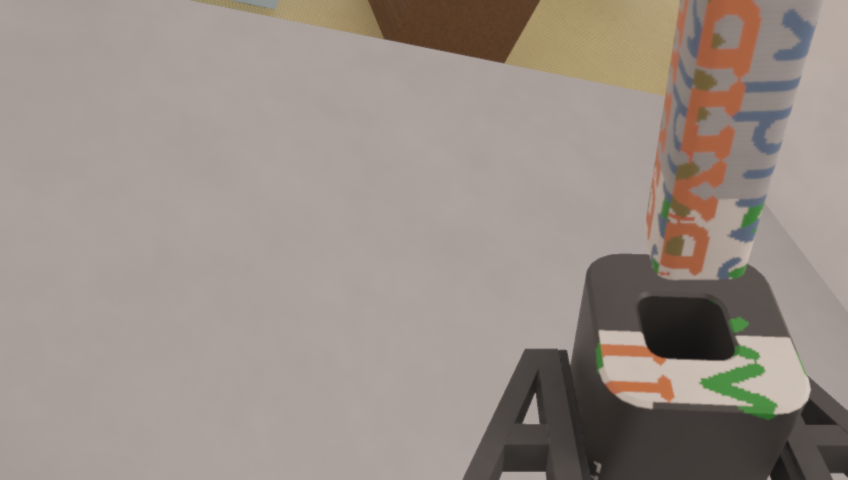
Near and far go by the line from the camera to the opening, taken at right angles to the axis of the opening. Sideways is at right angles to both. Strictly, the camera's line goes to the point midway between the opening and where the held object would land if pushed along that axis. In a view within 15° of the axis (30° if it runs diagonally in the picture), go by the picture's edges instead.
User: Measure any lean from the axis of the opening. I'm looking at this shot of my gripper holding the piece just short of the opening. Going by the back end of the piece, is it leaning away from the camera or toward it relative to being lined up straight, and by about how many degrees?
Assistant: Toward the camera, 3°

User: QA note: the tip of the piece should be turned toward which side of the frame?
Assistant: Left

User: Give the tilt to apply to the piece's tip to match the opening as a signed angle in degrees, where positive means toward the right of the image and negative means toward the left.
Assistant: -3°

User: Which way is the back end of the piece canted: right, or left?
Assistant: It's canted left.

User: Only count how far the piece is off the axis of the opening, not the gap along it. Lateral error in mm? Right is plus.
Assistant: -1.5 mm
